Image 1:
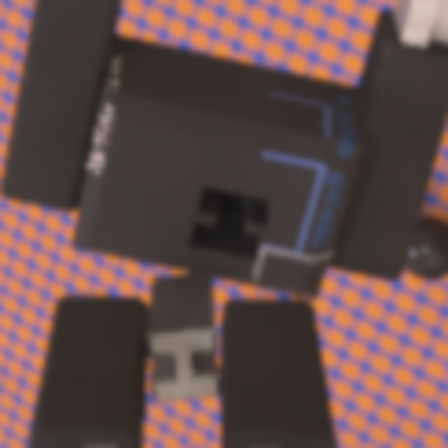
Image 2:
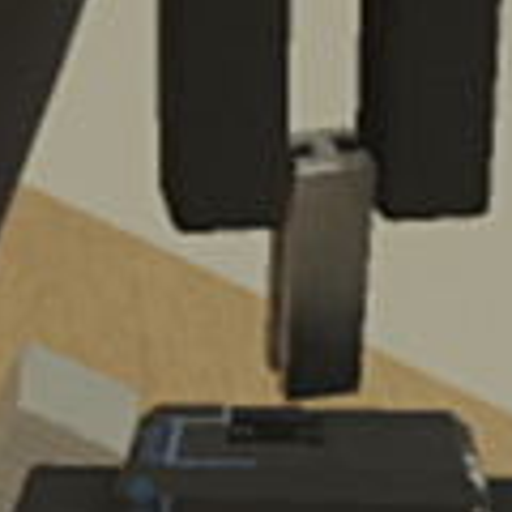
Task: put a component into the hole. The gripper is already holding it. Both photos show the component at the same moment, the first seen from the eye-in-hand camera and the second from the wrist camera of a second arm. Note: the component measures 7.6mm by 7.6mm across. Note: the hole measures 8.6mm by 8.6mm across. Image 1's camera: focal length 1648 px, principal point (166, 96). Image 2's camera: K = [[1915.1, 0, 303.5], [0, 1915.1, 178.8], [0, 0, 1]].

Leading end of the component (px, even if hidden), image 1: (184, 302)
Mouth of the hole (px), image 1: (231, 226)
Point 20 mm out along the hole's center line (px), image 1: (226, 322)
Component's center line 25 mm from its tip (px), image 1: (183, 365)
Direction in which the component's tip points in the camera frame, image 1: [0.02, -0.15, 0.99]
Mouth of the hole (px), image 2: (274, 428)
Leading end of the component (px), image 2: (311, 379)
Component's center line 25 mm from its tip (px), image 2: (324, 152)
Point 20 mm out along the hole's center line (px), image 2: (279, 212)
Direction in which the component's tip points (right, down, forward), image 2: [-0.04, 0.87, 0.48]
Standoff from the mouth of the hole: 1 mm
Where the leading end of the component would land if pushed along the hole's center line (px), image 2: (311, 394)
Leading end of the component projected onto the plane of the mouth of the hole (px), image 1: (185, 295)

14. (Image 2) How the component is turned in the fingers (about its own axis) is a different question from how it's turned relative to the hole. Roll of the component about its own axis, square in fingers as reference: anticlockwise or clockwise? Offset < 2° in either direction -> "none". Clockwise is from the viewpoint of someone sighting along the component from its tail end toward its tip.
Anticlockwise

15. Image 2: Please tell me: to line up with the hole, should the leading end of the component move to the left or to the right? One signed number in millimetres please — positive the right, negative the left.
-3

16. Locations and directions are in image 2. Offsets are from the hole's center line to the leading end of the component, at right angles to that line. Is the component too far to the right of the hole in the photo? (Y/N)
Y

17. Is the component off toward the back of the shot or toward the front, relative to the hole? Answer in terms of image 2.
Toward the back

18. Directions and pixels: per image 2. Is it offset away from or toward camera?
Away

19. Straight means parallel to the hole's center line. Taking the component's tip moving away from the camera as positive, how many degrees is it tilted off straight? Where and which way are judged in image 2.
19°

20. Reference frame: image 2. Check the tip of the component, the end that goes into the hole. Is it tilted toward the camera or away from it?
Away from it

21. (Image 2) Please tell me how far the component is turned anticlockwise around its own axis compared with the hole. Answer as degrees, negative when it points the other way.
18

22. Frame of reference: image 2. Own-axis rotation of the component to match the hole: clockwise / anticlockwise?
Clockwise
